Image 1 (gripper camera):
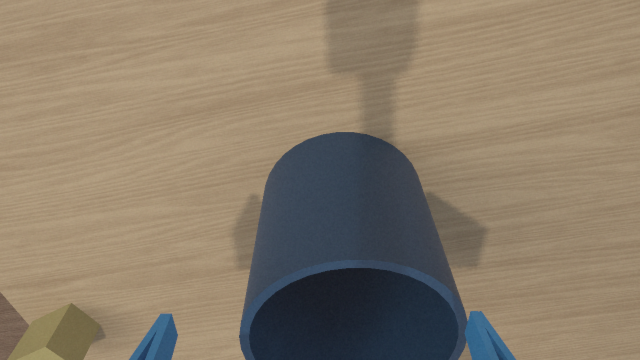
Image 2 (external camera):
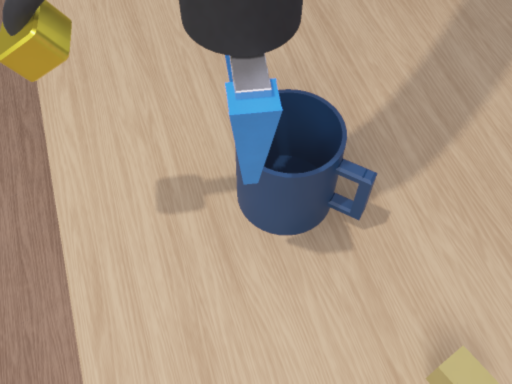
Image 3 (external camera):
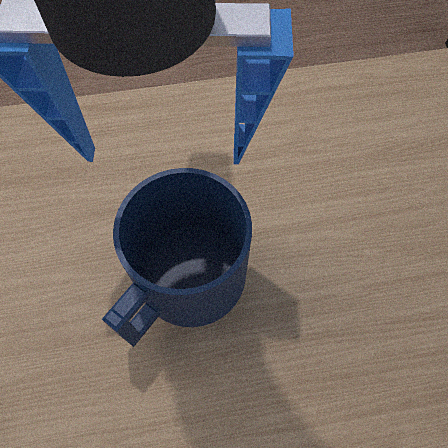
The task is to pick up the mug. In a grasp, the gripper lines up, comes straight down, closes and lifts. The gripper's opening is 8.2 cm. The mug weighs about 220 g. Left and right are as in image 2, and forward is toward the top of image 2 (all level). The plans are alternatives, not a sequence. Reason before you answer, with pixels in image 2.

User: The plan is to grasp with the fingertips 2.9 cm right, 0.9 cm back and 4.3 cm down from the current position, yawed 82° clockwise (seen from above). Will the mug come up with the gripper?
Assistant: Open fingertips: (228, 188) and (333, 164)
Their height above the table: 6.4 cm
Way in: a finger hits the mug at (343, 149).
Answer: No

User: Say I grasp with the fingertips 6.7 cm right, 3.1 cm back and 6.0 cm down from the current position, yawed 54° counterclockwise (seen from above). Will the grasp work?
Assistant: Open fingertips: (284, 191) and (384, 237)
Their height above the table: 4.7 cm
Way in: clear.
The fingers overlap it by 3.9 cm from their tips.
Width at the pads: 0.6 cm
Once gripped, the pads press on it about 5° from head-on.
Weight: about 220 g
Center of mass: (293, 172), 3.5 cm horizontally from the middle of where it's gripped
The pads can hold that.
Answer: Yes

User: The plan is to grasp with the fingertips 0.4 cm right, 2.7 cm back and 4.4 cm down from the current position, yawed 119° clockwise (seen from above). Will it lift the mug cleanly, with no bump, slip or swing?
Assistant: Open fingertips: (197, 179) and (301, 215)
Their height above the table: 6.3 cm
Way in: clear.
Between the pads: nothing. They close 0.6 cm to the side of it.
Answer: No.
